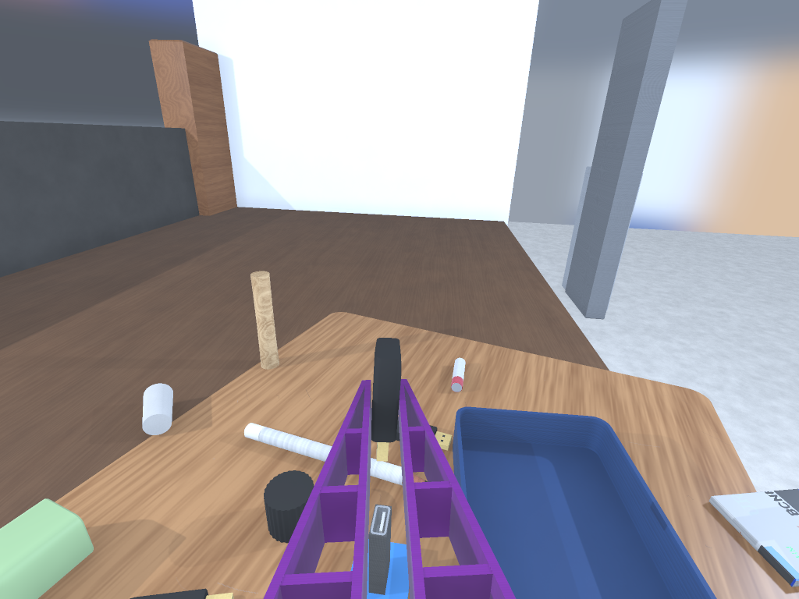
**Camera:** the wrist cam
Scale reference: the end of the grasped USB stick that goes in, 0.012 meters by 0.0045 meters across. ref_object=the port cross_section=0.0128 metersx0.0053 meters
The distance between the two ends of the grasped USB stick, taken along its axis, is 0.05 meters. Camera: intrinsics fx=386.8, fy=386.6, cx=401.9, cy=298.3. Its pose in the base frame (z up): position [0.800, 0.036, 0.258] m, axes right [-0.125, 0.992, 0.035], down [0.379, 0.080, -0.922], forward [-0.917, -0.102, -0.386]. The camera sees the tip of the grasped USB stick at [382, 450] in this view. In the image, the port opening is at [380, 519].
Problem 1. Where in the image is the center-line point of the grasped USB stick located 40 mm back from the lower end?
[387, 370]

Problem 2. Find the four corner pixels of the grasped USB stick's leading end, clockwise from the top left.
[376, 440], [387, 440], [387, 461], [376, 461]

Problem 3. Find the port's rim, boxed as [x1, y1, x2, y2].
[372, 506, 388, 533]

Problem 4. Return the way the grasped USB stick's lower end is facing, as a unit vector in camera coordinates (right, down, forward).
[-0.07, 0.92, 0.40]

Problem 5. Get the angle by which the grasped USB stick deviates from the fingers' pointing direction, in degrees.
89°

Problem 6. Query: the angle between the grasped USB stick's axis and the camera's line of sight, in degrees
45°

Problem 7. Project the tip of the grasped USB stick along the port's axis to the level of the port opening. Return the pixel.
[380, 519]

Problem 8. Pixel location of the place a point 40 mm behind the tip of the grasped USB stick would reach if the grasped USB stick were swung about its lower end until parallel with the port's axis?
[383, 369]

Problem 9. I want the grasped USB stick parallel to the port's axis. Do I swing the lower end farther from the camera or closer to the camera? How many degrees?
closer, 1°

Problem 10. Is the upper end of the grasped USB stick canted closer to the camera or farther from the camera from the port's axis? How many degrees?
closer, 1°

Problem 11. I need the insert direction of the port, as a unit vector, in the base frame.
[0.00, 0.00, -1.00]

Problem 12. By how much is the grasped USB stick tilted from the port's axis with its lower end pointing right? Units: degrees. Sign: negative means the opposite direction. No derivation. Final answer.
-2

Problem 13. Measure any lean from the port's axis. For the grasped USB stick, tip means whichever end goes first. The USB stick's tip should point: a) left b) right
b

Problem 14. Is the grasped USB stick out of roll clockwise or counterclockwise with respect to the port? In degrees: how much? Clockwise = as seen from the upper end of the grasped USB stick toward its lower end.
counterclockwise, 10°

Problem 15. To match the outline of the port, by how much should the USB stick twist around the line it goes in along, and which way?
Clockwise, 10°.

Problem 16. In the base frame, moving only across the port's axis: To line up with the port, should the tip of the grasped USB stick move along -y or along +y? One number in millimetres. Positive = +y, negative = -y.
0.0
